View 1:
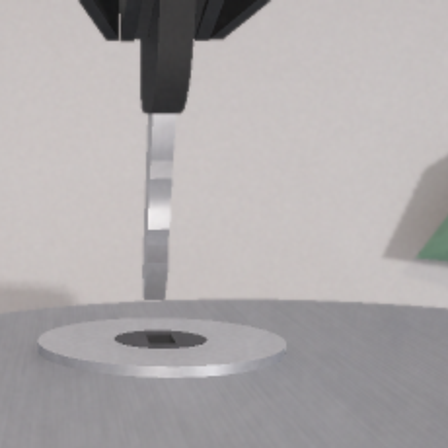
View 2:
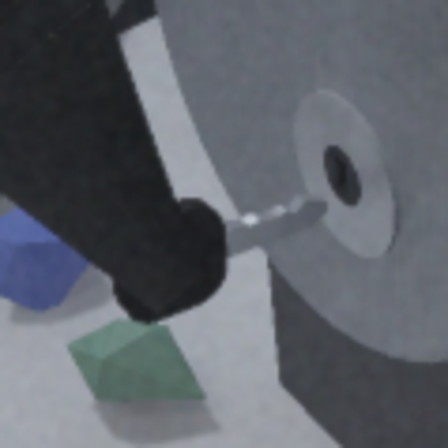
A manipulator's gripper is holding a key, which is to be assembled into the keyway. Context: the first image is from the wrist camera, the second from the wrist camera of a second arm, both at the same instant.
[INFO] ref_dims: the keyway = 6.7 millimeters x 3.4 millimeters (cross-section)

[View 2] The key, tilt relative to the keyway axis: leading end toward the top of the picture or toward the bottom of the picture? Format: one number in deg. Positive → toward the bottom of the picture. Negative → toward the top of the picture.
2
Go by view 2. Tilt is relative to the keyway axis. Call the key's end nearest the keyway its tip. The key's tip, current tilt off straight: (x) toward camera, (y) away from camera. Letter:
y
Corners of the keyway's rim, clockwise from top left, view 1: (144, 334), (170, 334), (176, 344), (149, 344)
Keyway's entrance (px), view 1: (160, 339)
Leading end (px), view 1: (154, 298)
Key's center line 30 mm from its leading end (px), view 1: (165, 25)
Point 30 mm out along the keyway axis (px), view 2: (196, 236)
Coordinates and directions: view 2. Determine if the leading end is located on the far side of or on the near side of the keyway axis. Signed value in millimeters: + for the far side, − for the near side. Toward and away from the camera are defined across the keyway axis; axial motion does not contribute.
1.8
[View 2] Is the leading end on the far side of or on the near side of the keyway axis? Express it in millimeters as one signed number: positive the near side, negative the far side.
-1.8
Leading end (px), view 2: (323, 203)
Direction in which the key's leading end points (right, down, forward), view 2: [0.79, -0.32, 0.52]
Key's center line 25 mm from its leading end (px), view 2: (202, 248)
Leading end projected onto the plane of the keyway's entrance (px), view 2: (344, 194)
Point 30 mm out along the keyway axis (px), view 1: (173, 69)
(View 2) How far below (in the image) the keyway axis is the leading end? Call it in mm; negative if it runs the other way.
3.3
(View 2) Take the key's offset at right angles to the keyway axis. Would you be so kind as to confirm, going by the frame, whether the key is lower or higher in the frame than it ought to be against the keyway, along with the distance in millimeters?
Lower, 3.3 mm
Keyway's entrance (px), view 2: (342, 176)
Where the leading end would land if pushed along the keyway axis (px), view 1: (152, 333)
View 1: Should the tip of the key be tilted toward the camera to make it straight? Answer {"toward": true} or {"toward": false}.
{"toward": true}
